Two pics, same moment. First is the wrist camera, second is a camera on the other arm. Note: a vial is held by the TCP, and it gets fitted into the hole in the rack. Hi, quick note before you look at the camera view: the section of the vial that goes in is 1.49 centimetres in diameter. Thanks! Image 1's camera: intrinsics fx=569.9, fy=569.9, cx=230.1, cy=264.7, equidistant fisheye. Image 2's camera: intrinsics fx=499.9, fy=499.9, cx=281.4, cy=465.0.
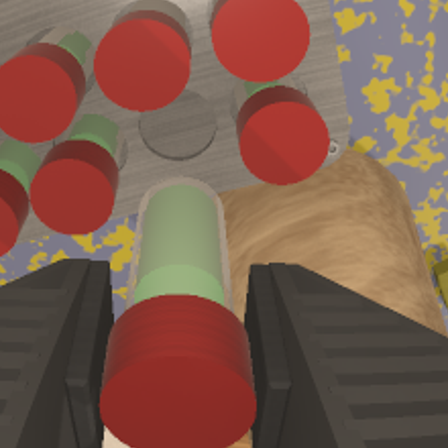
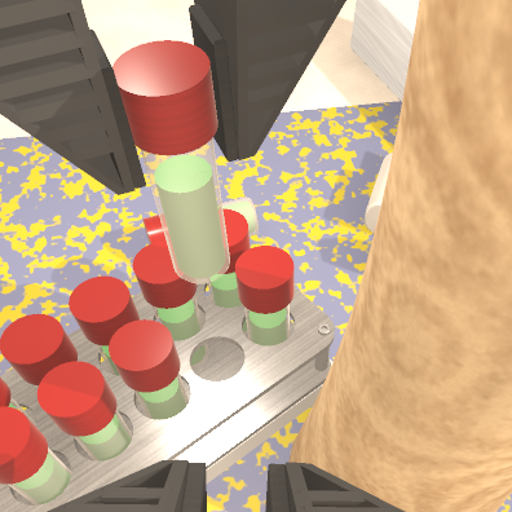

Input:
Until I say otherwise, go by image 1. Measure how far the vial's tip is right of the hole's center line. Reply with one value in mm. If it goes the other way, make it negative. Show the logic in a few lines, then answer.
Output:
Leading end at (181, 212), hole at (177, 125)
Gap along the axis ≈ 40.3 mm
Pushed straight in, it lands at (183, 129)
Its miss has a component of 6.2 px right
Scale that way ≈ 4.2 px/mm
Offset = 6.2 / 4.2 = 1.5 mm
Final answer: 1.5
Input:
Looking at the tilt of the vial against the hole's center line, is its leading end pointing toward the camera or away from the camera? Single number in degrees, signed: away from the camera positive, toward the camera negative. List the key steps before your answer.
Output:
If it were straight, the vial would be seen about 30° from end-on
It's seen about 30° from end-on
Its rear end leans 30 - 30 = 0°
Final answer: 0
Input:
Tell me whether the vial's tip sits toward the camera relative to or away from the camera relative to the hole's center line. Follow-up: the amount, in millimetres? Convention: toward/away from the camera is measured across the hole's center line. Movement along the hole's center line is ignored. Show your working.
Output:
Image 1: leading end at (181, 212), hole at (177, 125)
Image 2: leading end at (202, 264), hole at (217, 358)
Let g be the gap along the axis, d the offset away from image 1's camera, and s the offset to the right in image 1
s ≈ 1.5 mm
In image 1 it looks 15.2 mm out along the axis: 0.36 g + 0.93 d - 0.01 s = 15.2
In image 2 it looks 24.3 mm out along the axis: 0.62 g - 0.78 d + 0.12 s = 24.3
Solving: g = 40.0 mm, d = 0.9 mm
Final answer: Away, 0.9 mm
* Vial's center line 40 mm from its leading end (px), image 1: (178, 377)
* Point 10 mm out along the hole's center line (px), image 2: (212, 339)
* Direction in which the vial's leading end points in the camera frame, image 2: [0.02, 0.42, 0.91]
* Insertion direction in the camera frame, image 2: [0.02, 0.42, 0.91]
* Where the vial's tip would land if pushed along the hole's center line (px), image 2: (222, 359)
